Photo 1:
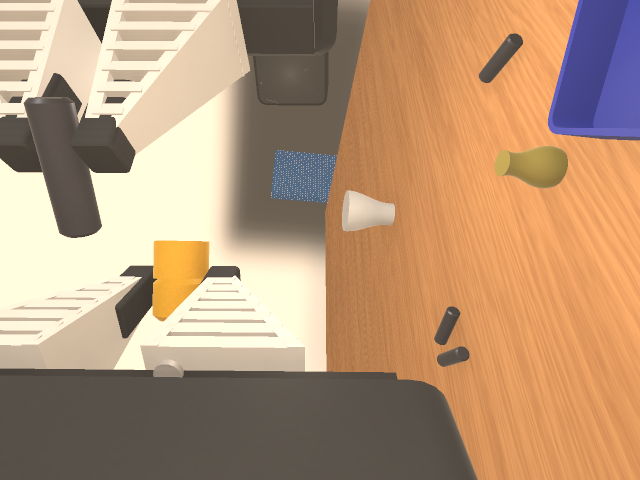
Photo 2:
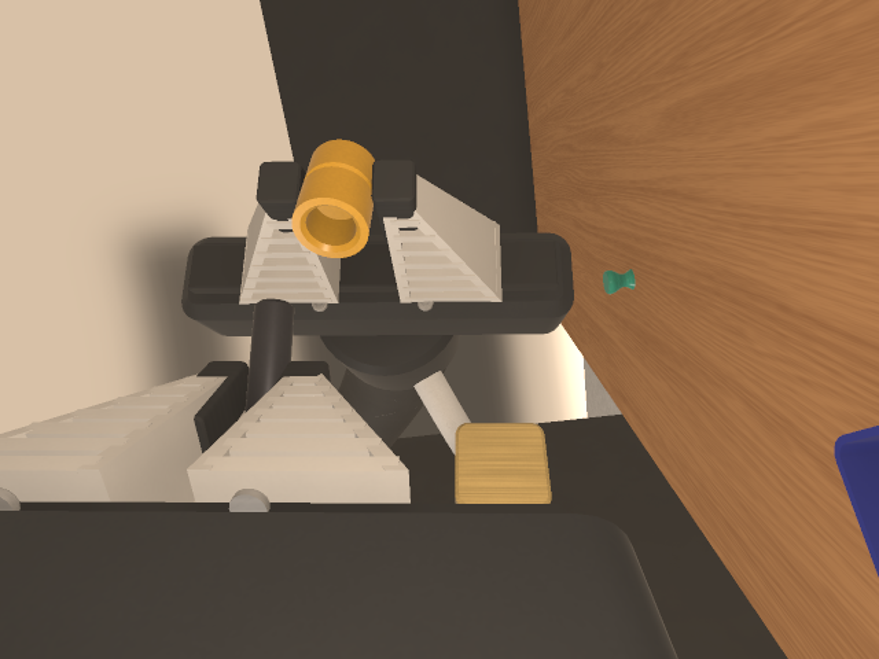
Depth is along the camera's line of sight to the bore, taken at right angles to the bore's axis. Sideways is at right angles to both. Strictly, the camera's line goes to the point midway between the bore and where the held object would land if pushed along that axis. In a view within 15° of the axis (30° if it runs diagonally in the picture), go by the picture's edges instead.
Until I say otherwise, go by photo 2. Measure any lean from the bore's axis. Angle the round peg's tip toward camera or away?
away
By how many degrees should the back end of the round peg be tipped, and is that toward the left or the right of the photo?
11°, toward the left.
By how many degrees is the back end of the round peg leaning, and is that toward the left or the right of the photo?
11°, toward the right.
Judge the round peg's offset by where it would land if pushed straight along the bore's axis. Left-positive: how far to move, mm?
-7.4 mm
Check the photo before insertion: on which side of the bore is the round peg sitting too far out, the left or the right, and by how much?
The left, 7.4 mm
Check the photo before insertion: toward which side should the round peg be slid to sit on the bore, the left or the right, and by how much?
The right, 7.4 mm
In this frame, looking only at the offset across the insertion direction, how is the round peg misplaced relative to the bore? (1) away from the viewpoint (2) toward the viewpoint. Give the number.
1
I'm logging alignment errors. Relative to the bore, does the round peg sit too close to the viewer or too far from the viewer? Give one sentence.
It sits too far from the viewer.
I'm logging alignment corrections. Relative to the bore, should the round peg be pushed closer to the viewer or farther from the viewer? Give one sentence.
It should be pushed closer to the viewer.
